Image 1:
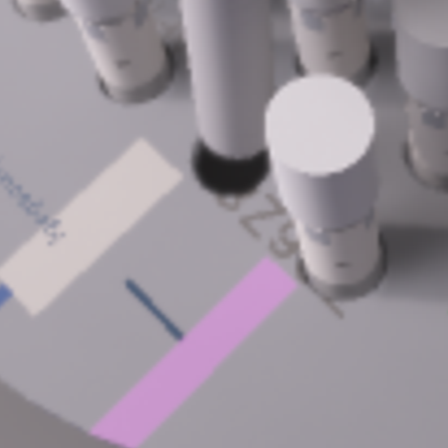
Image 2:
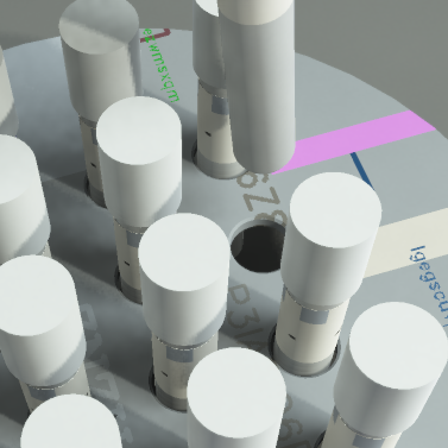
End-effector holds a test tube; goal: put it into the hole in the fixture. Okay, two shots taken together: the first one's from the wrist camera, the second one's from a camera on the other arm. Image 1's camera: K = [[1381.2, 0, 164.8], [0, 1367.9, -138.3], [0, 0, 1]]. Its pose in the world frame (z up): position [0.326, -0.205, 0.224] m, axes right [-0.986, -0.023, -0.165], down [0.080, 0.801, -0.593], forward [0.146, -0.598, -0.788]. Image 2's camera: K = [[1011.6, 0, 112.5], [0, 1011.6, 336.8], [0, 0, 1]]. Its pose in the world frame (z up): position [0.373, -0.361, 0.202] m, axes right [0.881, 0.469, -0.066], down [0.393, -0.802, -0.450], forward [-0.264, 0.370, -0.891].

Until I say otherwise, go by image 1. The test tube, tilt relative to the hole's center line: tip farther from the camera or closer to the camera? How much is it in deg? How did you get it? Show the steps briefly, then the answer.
If it were straight, the test tube would be seen about 27° from end-on
It's seen about 31° from end-on
Its top leans 31 - 27 = 4° farther from the camera, so its tip points closer to the camera
So: 4° closer
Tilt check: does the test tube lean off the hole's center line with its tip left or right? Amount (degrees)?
5° left
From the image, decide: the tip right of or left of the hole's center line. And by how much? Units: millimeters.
1.7 mm right
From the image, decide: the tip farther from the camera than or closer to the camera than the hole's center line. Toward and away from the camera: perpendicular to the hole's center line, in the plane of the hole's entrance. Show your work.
Image 1: tip at (238, 127), hole at (232, 157)
Image 2: tip at (264, 150), hole at (261, 244)
Let g be the gap along the axis, d the offset away from image 1's camera, and s the offset to the right in image 1
s ≈ 1.7 mm
In image 1 it looks 3.1 mm out along the axis: 0.43 g + 0.9 d - 0.01 s = 3.1
In image 2 it looks 13.5 mm out along the axis: 0.53 g - 0.84 d + 0.06 s = 13.5
Solving: g = 17.5 mm, d = -4.9 mm
So: Closer
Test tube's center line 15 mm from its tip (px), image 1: (230, 53)
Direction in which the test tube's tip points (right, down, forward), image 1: [0.10, 0.67, 0.74]
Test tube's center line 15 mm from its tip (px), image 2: (260, 85)
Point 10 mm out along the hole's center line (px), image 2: (266, 208)
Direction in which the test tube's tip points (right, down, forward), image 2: [0.17, 0.40, 0.90]
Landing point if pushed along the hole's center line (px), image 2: (256, 217)
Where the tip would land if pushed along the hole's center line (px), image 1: (255, 188)
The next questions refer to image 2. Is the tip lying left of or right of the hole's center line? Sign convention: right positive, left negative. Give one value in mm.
-1.3
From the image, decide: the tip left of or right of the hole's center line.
Left
